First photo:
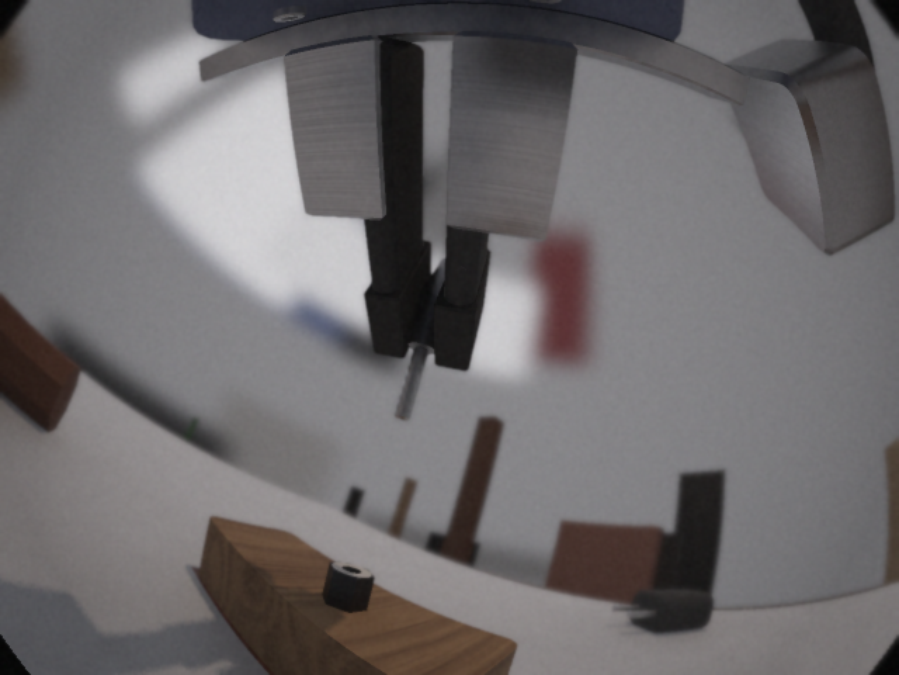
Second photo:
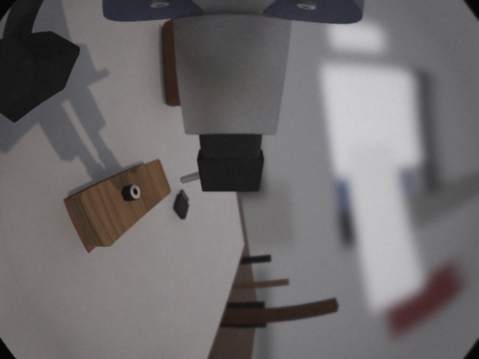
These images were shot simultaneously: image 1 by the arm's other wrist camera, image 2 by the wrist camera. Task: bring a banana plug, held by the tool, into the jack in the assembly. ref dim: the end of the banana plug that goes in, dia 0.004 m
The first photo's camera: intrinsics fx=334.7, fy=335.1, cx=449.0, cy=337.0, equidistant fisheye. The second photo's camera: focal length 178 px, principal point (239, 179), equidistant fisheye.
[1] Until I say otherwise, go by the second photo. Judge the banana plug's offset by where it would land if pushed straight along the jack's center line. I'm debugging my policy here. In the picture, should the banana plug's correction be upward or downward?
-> Upward

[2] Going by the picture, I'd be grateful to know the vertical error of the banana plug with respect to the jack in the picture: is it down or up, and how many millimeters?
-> Down, 1.2 mm

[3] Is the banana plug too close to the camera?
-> Yes.

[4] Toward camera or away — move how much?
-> 2.0 mm away from the camera.

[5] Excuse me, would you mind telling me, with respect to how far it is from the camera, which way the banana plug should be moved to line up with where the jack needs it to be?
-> Farther from the camera
